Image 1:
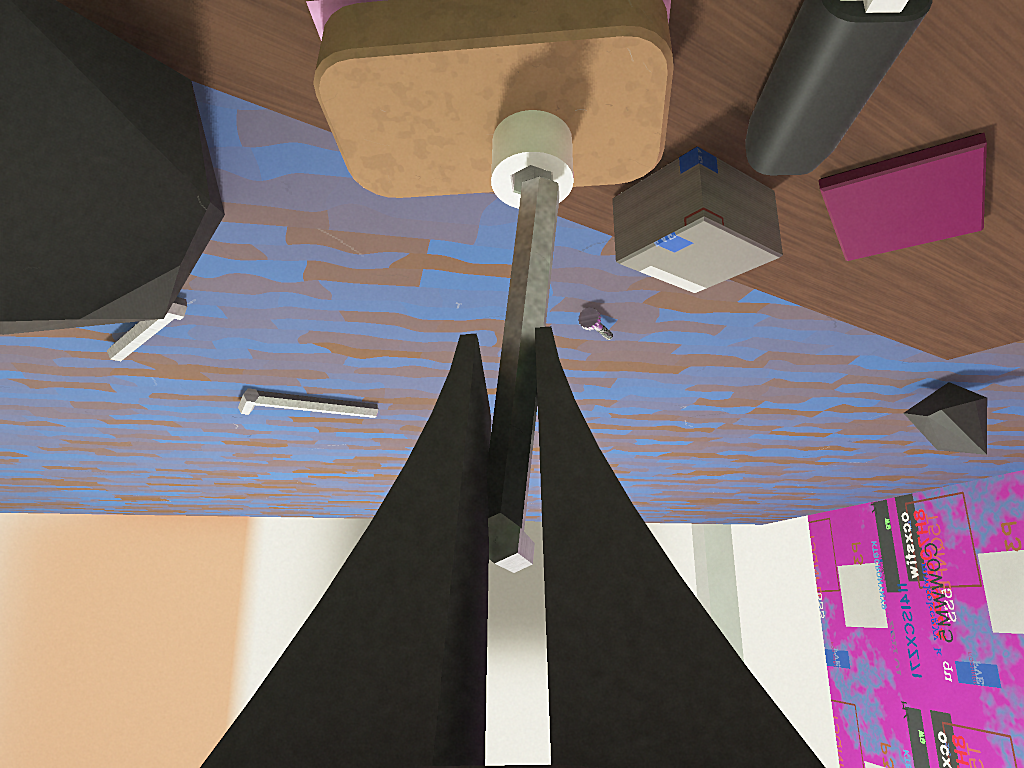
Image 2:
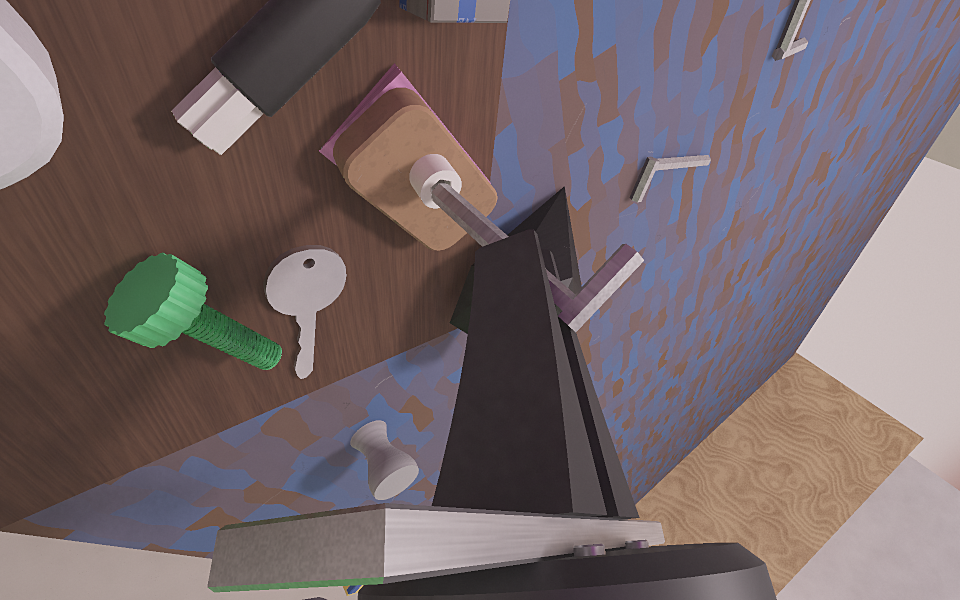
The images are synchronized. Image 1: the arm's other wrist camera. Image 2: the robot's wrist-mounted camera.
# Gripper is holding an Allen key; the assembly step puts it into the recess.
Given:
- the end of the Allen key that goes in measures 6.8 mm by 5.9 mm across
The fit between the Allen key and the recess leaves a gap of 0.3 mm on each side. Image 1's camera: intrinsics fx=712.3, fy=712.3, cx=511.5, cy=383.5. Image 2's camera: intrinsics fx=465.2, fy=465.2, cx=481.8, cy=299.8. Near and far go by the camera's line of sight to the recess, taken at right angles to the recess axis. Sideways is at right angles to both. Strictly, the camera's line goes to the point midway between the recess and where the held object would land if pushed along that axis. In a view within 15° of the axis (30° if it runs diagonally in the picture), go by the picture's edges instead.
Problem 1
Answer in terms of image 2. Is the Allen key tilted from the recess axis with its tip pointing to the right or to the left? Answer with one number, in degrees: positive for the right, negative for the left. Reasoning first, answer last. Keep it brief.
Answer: Tip at (439,191)
50 mm back along its center line: (554,294)
If it were straight, that would be at (522,310)
The difference has a component of 35.9 px to the right
At about 4.07 px/mm, that's 35.9 / 4.07 = 8.8 mm
Its back end leans asin(8.8 / 50) = 10° that way, so its tip points to the left
Answer: -10
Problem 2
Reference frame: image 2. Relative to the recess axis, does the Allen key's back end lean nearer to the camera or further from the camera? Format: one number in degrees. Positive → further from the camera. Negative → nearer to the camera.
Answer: +6
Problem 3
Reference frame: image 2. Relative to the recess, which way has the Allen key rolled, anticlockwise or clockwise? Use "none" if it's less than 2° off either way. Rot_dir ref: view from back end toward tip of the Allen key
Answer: none
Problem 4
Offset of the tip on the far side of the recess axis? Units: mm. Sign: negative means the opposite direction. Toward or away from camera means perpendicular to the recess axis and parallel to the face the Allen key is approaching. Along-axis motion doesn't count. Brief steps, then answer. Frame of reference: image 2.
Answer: Image 2: tip at (439,191), recess at (441,189)
Image 1: tip at (541,186), recess at (532,182)
Let g be the gap along the axis, d the offset away from image 2's camera, and s the offset to the right in image 2
s ≈ -0.8 mm
In image 2 it looks 0.0 mm out along the axis: 0.68 g + 0.73 d = 0.0
In image 1 it looks 1.5 mm across the axis (right is positive): -1.0 d - 0.05 s = 1.5
Solving: g = 1.6 mm, d = -1.5 mm
Answer: -1.5
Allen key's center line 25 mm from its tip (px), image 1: (525,327)
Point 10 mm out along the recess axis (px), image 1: (532,229)
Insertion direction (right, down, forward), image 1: [0.01, -0.89, 0.46]
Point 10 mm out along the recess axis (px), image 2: (455,209)
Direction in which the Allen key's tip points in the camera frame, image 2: [-0.62, -0.63, 0.47]
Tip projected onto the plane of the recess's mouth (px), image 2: (437,188)
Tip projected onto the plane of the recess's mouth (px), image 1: (541,179)
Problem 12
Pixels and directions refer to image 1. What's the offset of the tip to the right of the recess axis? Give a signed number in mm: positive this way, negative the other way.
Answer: +1.5
